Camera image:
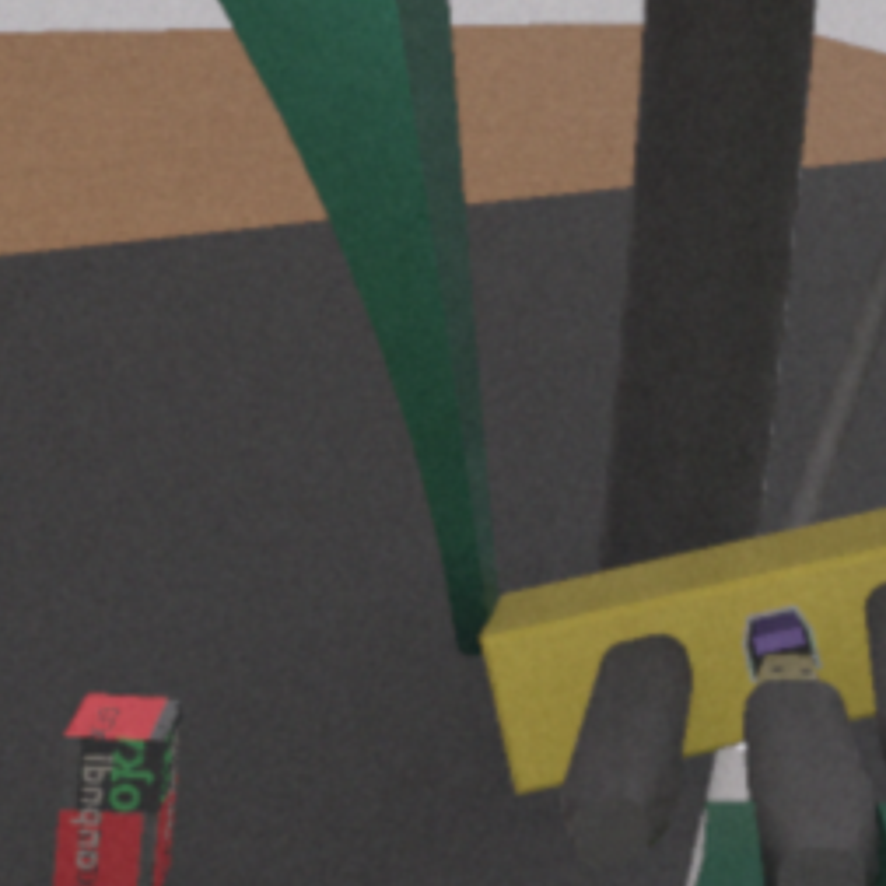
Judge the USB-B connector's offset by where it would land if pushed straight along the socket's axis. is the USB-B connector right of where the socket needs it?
yes
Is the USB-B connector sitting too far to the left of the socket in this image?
No
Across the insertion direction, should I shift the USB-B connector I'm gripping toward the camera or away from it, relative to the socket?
I should shift it toward the camera.
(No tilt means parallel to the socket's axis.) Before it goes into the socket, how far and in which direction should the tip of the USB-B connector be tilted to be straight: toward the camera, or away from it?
4° toward the camera
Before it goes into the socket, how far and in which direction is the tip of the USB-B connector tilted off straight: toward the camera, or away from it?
4° away from the camera
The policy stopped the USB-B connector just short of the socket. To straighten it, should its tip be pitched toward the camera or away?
Its tip should be pitched toward the camera.
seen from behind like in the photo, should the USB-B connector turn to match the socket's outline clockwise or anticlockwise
anticlockwise
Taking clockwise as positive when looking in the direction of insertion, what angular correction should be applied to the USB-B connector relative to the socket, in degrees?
-15°
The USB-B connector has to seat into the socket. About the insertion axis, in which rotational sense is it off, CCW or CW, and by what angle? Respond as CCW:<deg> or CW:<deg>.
CW:15
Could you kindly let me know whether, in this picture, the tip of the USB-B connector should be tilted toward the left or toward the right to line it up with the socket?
The tip should be tilted toward the right.
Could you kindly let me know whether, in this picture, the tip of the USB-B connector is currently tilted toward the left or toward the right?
The tip is tilted toward the left.
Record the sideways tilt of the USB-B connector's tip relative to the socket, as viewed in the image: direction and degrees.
Left, 4°
